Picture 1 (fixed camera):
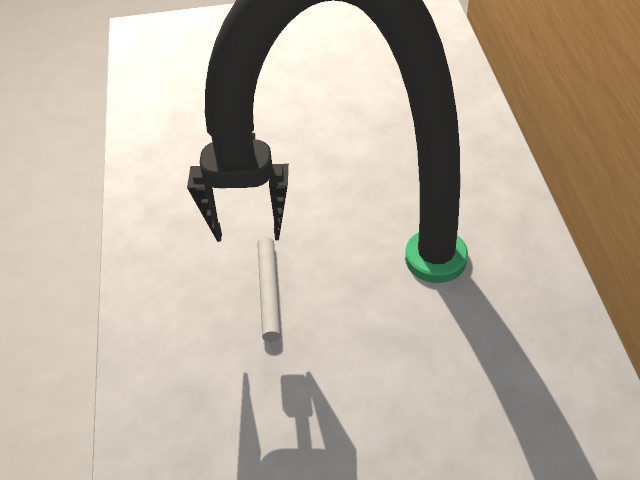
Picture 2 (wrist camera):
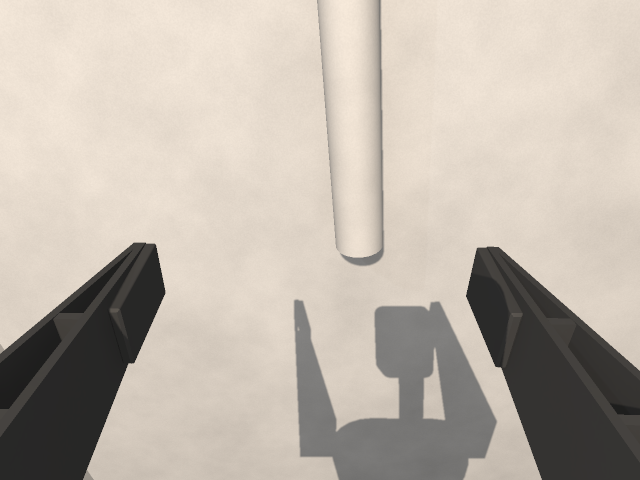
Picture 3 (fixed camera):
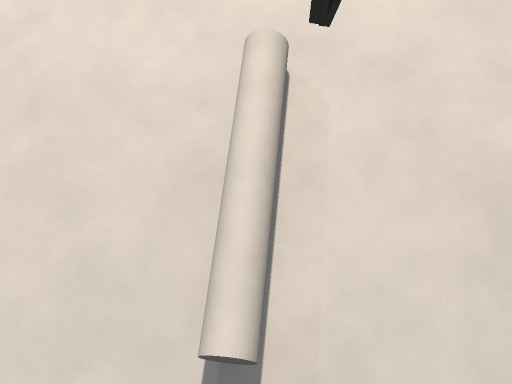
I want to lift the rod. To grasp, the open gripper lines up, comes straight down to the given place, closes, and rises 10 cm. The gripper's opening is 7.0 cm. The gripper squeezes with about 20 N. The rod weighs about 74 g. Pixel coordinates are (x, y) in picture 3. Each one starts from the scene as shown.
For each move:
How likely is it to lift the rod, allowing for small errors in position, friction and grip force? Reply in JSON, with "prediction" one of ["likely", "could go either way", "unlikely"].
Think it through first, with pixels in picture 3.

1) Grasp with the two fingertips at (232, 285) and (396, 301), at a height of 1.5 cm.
Way in: a finger hits the rod at (228, 294).
Answer: {"prediction": "unlikely"}

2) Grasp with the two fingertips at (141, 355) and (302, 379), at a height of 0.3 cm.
Way in: clear.
The fingers overlap it by 2.2 cm from their tips.
Width at the pads: 2.4 cm
Once gripped, the pads press on it head-on.
Weight: about 74 g
Center of mass: (250, 178), 8.4 cm horizontally from the middle of where it's gripped
The pads can hold that.
Answer: {"prediction": "likely"}

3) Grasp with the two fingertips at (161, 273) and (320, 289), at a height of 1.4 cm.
Way in: clear.
The fingers overlap it by 1.1 cm from their tips.
Width at the pads: 2.4 cm
Once gripped, the pads press on it about 5° from head-on.
Weight: about 74 g
Center of mass: (250, 178), 5.2 cm horizontally from the middle of where it's gripped
The pads can hold that.
Answer: {"prediction": "likely"}

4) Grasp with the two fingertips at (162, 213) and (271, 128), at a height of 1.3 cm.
Way in: a finger hits the rod at (263, 106).
Answer: {"prediction": "unlikely"}
